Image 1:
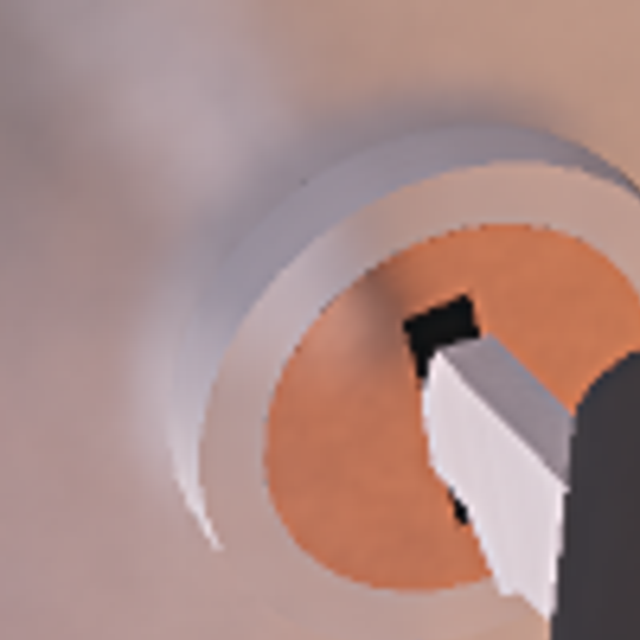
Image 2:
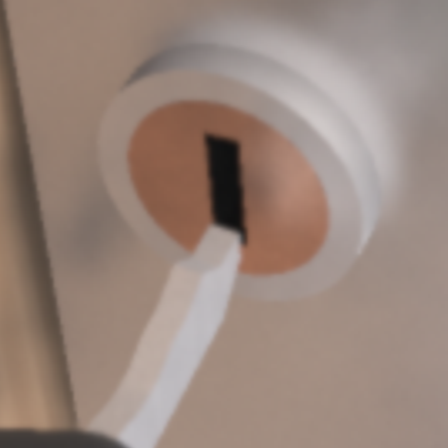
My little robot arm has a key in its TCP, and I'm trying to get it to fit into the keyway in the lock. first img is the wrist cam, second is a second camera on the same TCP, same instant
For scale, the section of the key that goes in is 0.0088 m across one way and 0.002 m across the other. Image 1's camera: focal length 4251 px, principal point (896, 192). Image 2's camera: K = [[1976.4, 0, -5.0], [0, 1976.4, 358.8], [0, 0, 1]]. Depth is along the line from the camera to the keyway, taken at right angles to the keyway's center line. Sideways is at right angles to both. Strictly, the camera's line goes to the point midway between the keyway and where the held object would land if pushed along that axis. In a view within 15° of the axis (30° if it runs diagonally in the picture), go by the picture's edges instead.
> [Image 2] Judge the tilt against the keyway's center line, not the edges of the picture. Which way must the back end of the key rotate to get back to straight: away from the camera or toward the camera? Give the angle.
Toward the camera, 8°

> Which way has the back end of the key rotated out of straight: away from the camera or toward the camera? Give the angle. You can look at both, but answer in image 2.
Away from the camera, 8°

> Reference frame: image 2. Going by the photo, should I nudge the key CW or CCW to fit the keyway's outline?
Nudge it 6° CCW.

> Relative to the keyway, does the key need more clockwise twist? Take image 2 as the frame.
No.

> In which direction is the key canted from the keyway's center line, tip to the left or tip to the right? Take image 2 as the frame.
Left

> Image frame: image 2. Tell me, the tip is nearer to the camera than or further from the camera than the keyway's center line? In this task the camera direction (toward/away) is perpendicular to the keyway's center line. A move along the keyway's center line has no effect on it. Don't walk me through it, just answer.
Further

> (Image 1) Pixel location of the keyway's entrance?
(463, 410)

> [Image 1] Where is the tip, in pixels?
(455, 425)

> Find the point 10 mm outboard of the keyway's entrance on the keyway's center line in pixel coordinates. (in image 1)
(579, 559)

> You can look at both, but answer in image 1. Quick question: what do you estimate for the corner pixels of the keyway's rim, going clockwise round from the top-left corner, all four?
(400, 319), (469, 290), (523, 497), (458, 527)

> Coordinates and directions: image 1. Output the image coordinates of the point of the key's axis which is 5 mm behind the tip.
(507, 481)

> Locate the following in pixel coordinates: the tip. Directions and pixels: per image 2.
(225, 241)

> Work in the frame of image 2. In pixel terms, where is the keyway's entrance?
(226, 190)

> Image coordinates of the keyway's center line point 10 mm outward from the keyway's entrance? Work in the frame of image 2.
(160, 286)

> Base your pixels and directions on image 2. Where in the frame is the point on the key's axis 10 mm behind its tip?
(161, 357)

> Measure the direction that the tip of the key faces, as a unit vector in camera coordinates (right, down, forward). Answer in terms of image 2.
[0.46, -0.77, 0.45]

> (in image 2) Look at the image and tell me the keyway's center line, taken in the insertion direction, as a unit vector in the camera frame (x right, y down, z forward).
[0.49, -0.66, 0.56]

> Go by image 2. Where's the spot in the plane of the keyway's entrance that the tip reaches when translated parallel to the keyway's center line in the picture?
(243, 214)

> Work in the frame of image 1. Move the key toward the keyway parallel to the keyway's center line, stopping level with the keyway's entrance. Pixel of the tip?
(422, 383)

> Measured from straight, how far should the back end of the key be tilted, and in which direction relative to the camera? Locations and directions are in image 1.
9°, away from the camera

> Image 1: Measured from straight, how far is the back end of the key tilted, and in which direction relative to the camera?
9°, toward the camera
